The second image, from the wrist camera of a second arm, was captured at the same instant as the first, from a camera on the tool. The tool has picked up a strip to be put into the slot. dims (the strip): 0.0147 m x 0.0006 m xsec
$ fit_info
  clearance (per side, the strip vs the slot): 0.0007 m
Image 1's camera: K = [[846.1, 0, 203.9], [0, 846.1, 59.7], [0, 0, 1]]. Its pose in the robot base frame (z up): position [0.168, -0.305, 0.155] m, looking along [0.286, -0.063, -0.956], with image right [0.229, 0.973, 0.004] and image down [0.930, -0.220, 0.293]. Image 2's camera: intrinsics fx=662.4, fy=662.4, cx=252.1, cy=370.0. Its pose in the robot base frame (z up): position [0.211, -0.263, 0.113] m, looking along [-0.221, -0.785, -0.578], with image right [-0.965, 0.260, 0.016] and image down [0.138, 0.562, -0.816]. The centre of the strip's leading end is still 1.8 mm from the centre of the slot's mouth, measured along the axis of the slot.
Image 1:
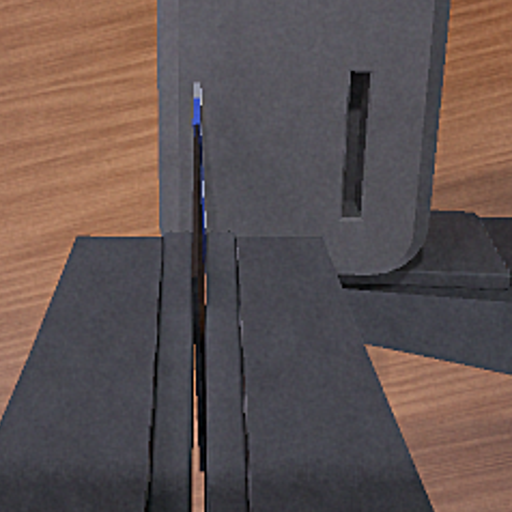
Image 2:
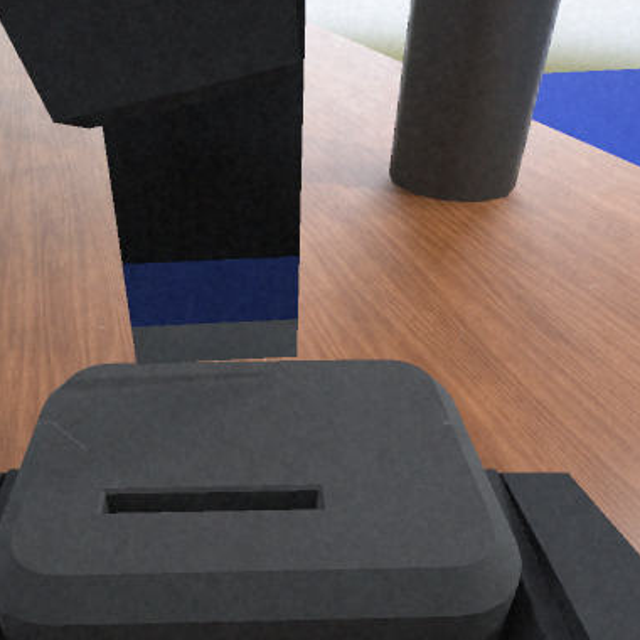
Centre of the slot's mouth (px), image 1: x=356, y=147
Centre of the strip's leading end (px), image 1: x=199, y=152
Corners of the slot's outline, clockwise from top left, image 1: x=351, y=72, x=371, y=72, x=360, y=218, x=342, y=218
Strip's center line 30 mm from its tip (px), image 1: x=198, y=349
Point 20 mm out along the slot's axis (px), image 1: x=400, y=251
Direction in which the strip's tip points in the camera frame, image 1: [0.00, -0.32, 0.95]
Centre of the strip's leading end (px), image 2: x=217, y=358
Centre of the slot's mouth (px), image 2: x=211, y=498
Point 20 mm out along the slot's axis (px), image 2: x=199, y=249
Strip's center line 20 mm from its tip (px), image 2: x=204, y=136
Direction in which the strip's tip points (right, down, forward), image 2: [0.02, 0.82, 0.58]
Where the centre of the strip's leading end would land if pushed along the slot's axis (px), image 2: x=217, y=374
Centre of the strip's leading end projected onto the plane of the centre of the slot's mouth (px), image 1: x=199, y=145
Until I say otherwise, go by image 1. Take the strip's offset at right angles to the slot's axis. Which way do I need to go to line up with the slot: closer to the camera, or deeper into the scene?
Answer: Deeper into the scene.
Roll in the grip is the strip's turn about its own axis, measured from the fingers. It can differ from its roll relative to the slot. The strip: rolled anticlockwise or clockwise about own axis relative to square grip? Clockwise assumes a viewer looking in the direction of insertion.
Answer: Anticlockwise
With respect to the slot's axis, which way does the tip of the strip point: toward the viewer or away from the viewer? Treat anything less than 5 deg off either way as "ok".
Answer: ok
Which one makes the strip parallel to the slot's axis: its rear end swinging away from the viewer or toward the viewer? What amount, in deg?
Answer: Toward, 1 deg
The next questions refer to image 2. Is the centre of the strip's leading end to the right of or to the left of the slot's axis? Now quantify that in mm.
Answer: Right, 1 mm
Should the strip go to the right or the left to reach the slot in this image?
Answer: The left
